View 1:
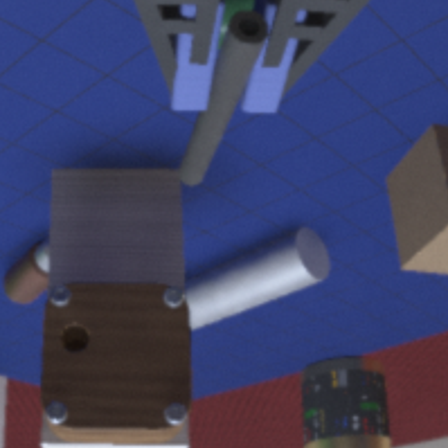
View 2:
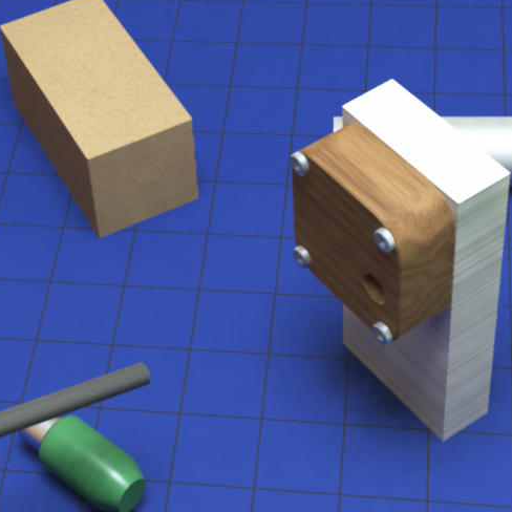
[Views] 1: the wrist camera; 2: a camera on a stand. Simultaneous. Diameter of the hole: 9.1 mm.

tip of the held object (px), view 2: (143,373)
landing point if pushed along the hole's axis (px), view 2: (304,280)
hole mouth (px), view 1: (74,337)
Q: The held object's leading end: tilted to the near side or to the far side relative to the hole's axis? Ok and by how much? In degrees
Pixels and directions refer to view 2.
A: far side, 12°
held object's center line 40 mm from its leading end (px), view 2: (25,415)
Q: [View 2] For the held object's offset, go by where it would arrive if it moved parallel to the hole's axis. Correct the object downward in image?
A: Yes
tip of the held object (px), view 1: (191,173)
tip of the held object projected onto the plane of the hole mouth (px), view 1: (173,266)
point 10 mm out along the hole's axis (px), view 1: (73,327)
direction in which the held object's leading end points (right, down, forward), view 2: [0.83, -0.21, 0.51]
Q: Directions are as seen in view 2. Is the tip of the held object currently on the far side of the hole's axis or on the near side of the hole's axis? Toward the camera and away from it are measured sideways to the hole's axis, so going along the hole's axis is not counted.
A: far side
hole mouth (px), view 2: (374,288)
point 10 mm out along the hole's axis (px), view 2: (346,305)
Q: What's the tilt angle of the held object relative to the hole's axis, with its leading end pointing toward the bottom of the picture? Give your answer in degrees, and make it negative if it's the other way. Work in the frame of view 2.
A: 9
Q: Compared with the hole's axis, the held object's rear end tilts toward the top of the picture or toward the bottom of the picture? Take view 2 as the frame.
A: up
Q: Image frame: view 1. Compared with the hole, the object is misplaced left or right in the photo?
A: Right
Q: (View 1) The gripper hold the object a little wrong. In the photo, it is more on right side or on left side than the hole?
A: Right side
